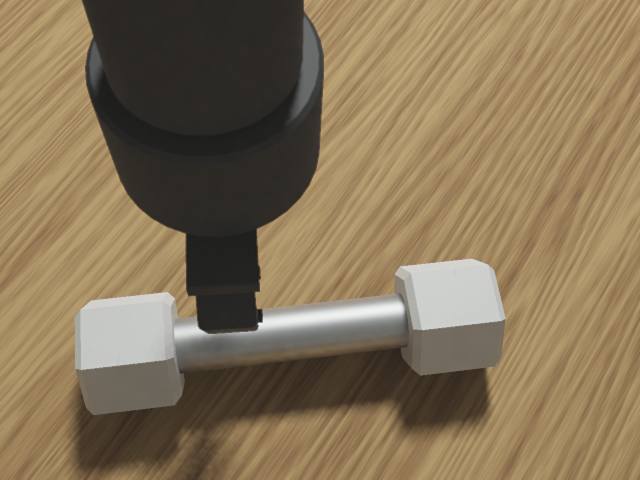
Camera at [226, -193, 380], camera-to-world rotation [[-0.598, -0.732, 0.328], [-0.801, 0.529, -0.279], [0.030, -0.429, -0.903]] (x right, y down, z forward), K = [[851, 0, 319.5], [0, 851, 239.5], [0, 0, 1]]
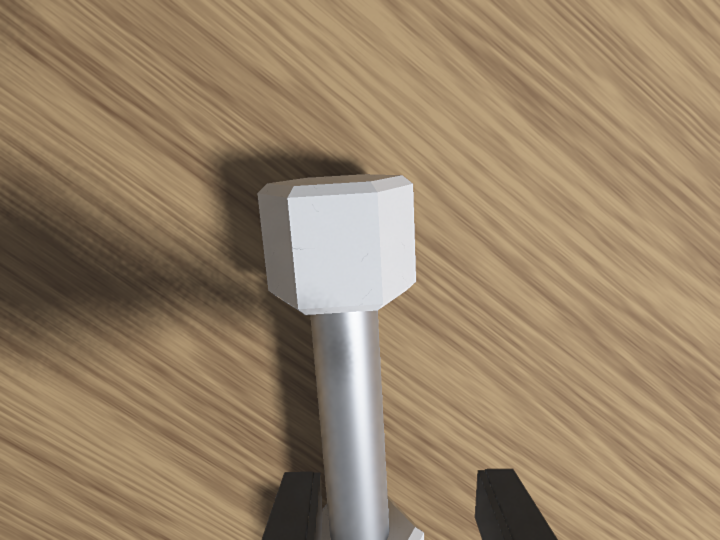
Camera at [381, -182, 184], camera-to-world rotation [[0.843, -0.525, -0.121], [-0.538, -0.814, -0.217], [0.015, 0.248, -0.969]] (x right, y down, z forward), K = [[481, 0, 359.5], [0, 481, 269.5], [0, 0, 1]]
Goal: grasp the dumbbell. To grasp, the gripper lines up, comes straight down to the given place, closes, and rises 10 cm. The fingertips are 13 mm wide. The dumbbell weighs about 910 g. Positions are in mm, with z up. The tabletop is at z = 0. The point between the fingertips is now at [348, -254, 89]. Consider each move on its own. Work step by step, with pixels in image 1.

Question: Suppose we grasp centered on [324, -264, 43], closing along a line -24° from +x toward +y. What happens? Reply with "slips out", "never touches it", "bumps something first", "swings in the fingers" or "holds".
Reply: Open fingertips: [281, 286] and [299, 366]
Their height above the table: 43 mm
Way in: clear.
Between the pads: nothing. They close 8 mm short of it.
Answer: never touches it

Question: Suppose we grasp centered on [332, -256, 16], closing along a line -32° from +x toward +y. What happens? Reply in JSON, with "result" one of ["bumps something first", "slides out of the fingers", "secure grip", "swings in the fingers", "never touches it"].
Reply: Open fingertips: [263, 303] and [268, 379]
Their height above the table: 16 mm
Way in: clear.
The fingers overlap it by 19 mm from their tips.
Width at the pads: 24 mm
Once gripped, the pads press on it head-on.
Weight: about 910 g
Center of mass: [291, 333], 12 mm horizontally from the middle of where it's gripped
The pads can hold that.
Answer: {"result": "secure grip"}

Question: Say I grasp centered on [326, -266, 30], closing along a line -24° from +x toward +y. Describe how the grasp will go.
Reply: Open fingertips: [283, 291] and [300, 368]
Their height above the table: 30 mm
Way in: clear.
The fingers overlap it by 4 mm from their tips.
They meet a corner or a slope.
That's too steep for friction to hold.
Answer: It slips out of the fingers as they lift.

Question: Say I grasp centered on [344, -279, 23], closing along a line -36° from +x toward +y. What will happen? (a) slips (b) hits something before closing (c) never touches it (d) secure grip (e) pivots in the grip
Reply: Open fingertips: [291, 251] and [291, 325]
Their height above the table: 23 mm
Way in: a finger hits the dumbbell at [277, 326].
Answer: b

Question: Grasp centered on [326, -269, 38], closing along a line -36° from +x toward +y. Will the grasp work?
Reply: Open fingertips: [297, 279] and [298, 359]
Their height above the table: 38 mm
Way in: clear.
Between the pads: nothing. They close 4 mm short of it.
Answer: No.
